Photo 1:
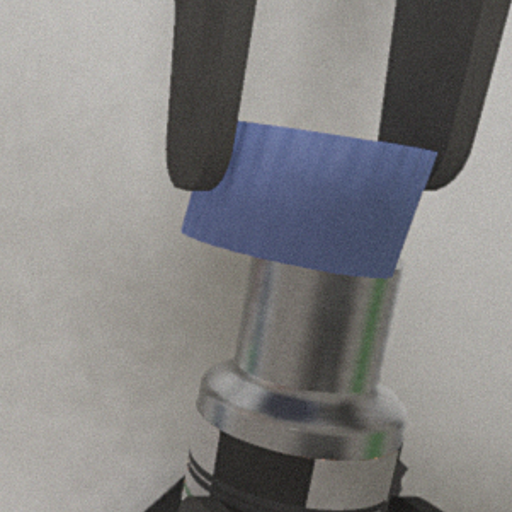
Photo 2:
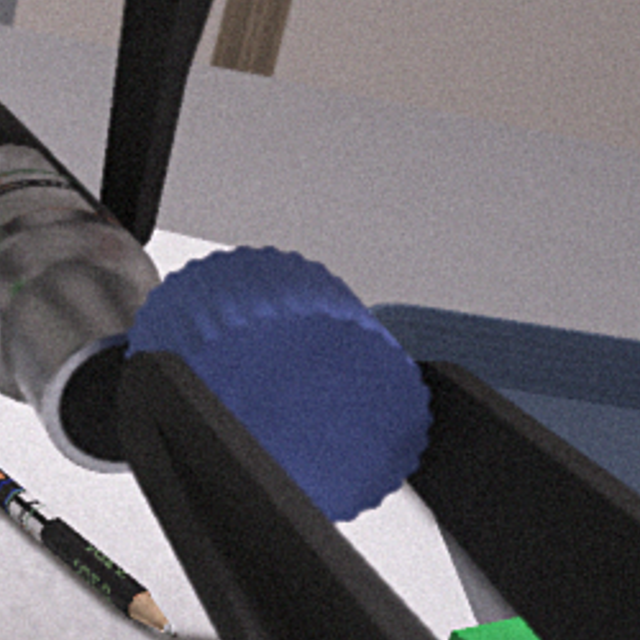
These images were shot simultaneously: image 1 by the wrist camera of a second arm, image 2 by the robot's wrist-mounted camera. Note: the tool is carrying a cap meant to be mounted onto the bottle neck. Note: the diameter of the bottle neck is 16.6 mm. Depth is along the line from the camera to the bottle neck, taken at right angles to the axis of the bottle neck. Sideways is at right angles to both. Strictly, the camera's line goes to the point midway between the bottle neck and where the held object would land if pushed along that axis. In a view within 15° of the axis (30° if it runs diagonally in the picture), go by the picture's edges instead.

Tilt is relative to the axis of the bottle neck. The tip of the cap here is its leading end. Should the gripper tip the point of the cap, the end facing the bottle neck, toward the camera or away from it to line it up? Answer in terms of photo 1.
Away from it
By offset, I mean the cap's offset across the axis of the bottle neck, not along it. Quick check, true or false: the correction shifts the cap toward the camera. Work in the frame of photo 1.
False
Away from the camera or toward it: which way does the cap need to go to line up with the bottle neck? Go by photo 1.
away
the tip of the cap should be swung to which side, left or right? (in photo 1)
right
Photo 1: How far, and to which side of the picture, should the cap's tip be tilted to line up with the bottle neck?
7° to the right
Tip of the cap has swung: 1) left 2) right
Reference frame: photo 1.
1
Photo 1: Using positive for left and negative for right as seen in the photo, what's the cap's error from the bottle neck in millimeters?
+4.7 mm
